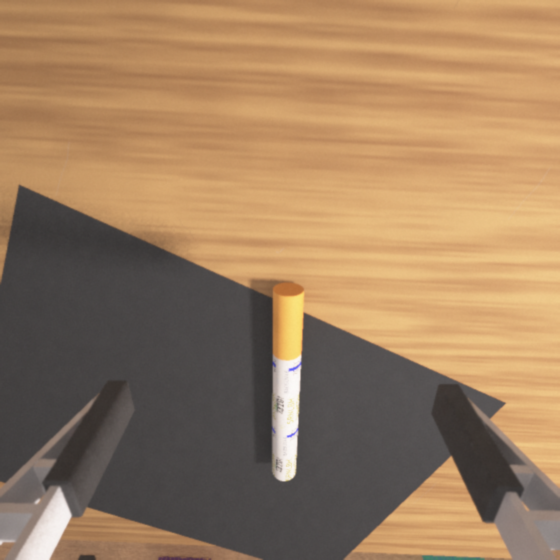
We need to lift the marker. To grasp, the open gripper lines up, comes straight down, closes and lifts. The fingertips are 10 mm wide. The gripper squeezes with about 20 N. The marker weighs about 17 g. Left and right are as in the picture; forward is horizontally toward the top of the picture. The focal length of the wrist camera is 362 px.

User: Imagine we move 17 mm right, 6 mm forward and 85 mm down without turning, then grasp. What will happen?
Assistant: The fingers miss it, and close on air.

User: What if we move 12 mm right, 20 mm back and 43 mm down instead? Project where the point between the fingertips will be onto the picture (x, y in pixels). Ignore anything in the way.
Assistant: [310, 360]

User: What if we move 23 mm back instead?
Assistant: [282, 448]

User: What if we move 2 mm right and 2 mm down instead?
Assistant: [288, 392]

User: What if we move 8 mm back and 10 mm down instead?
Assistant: [282, 394]

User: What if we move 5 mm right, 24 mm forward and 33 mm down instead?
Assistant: [296, 280]

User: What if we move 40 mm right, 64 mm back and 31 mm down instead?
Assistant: [367, 454]

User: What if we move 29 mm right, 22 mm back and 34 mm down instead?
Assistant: [351, 378]

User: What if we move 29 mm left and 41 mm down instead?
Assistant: [213, 324]
